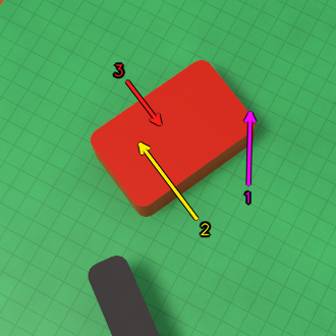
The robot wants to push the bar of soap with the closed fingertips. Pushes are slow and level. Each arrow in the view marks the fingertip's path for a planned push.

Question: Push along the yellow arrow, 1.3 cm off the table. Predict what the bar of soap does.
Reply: It slides, and turns clockwise by about 45° (seen from above).

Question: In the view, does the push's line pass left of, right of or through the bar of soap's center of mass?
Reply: Left of it

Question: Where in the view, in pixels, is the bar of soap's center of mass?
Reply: [173, 137]

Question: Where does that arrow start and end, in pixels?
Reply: From [196, 218] to [140, 144]
